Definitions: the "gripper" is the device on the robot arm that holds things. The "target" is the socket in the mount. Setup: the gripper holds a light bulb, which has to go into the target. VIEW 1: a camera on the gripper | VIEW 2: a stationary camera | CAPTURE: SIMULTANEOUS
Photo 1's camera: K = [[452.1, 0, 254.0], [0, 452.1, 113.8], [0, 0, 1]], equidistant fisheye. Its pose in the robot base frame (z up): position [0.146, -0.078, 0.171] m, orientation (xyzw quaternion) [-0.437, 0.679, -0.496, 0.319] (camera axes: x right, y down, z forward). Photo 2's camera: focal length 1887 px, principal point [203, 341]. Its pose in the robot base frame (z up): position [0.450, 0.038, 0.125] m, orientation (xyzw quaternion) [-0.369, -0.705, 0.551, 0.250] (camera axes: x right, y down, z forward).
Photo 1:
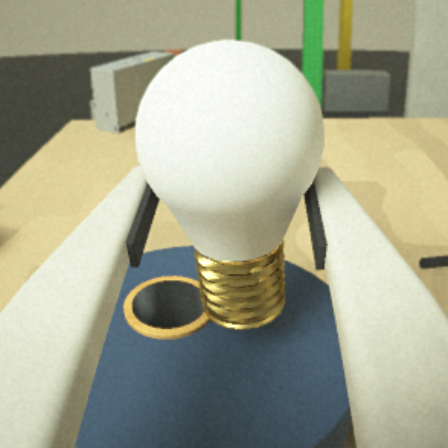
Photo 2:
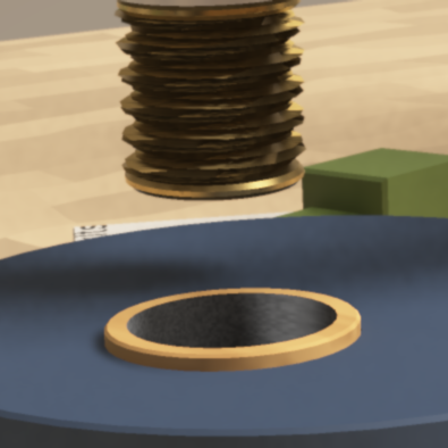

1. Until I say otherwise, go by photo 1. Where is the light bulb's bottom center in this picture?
[243, 303]
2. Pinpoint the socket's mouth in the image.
[168, 303]
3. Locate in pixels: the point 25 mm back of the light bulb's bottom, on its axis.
[238, 237]
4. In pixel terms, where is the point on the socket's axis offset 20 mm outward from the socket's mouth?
[163, 257]
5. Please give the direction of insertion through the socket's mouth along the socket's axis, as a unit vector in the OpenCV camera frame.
[0.00, 0.95, 0.30]
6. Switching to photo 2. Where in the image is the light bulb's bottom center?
[214, 180]
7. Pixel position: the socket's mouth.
[231, 319]
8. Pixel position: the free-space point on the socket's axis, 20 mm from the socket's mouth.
[223, 161]
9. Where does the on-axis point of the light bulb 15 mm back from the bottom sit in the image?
[211, 72]
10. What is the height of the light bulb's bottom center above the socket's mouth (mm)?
12
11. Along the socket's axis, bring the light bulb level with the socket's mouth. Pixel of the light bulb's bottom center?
[219, 265]
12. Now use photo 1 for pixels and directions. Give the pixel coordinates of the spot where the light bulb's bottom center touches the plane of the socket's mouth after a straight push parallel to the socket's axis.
[244, 330]
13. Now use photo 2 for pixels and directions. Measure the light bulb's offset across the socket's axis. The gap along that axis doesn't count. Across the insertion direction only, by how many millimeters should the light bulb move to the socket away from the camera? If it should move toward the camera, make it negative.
-29 mm
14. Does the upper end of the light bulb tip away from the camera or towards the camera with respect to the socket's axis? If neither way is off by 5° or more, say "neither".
neither
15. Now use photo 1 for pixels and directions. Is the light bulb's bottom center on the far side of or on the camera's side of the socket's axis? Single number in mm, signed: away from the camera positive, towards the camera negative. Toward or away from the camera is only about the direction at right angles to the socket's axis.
-17
